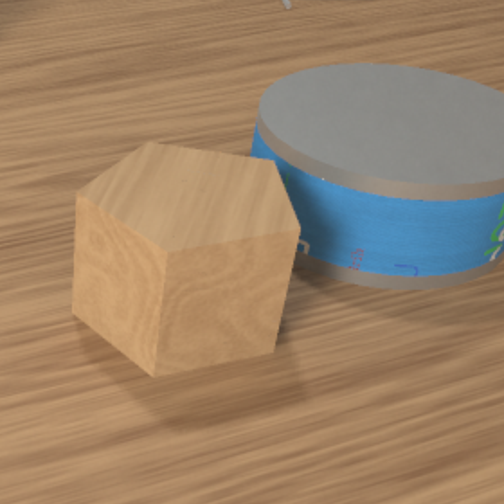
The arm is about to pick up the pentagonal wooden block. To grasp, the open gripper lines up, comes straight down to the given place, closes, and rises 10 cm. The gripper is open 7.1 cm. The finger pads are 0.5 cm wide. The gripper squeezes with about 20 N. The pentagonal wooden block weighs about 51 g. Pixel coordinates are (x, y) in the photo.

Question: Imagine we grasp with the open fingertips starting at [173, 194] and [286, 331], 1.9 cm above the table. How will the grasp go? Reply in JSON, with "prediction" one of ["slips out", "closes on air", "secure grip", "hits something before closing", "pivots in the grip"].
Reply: {"prediction": "secure grip"}
